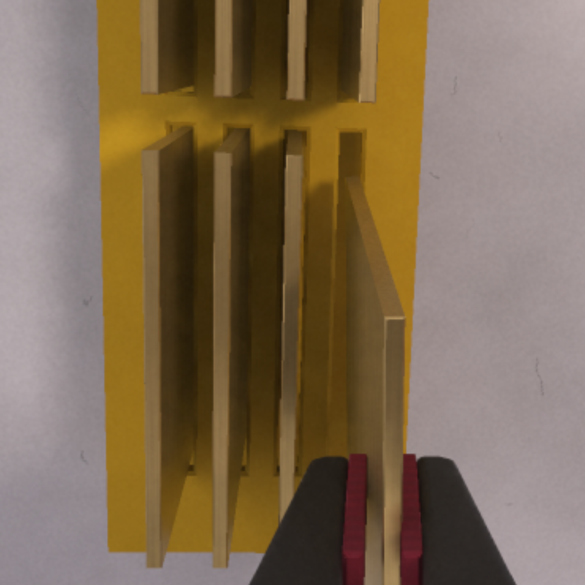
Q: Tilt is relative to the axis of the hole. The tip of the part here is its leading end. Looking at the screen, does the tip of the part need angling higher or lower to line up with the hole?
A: Lower
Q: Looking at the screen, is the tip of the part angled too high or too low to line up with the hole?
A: Too high
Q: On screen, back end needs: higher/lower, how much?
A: Higher, 7°
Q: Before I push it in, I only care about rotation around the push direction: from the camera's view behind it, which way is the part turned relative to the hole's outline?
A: Counterclockwise
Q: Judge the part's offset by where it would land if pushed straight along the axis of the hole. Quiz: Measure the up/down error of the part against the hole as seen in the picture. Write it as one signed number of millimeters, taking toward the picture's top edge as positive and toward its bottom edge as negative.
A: -4.9 mm
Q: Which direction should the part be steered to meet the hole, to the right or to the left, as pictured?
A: It should be steered to the left.
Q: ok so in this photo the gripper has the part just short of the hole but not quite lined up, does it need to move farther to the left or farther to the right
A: farther to the left
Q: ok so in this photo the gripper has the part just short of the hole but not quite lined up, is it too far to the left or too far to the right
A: too far to the right
